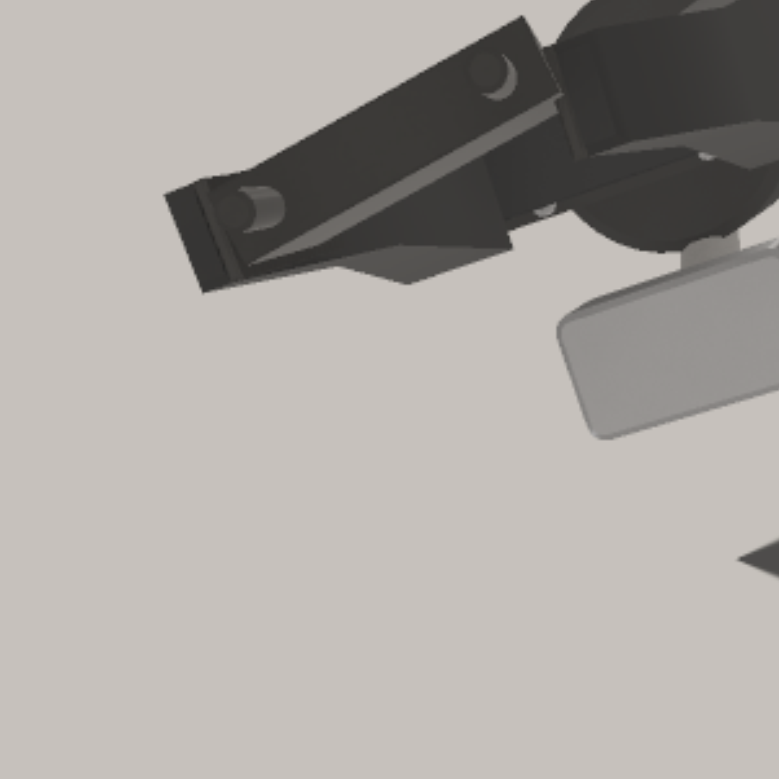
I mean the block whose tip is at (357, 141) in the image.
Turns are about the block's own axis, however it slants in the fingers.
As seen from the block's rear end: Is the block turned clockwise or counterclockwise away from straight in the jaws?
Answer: Clockwise
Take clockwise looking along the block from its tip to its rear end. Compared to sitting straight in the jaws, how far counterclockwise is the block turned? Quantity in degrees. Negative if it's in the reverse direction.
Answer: 8.8
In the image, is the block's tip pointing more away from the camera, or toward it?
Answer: Toward
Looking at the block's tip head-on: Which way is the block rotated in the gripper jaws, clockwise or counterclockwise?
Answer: Counterclockwise
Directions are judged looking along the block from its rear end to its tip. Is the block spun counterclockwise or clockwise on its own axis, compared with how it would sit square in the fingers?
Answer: Clockwise
